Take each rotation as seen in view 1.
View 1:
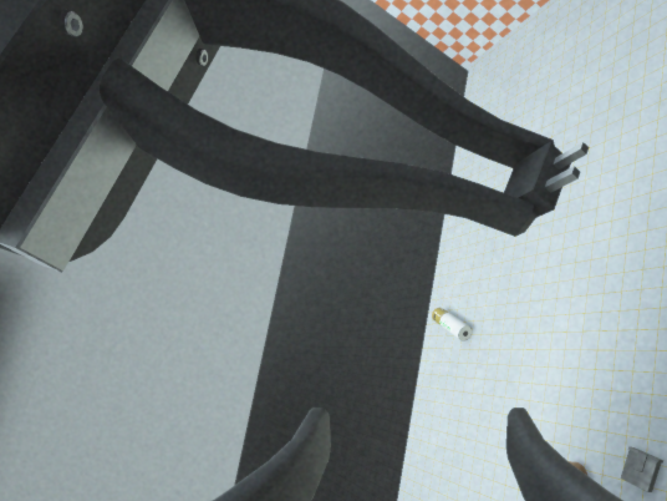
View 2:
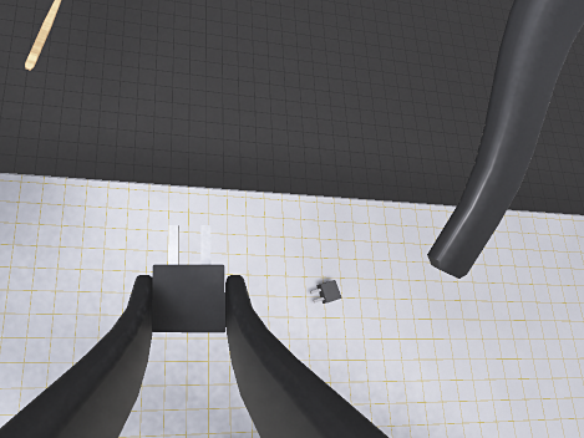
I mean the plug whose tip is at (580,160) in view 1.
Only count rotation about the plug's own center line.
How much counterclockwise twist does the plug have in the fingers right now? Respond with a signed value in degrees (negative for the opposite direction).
-4
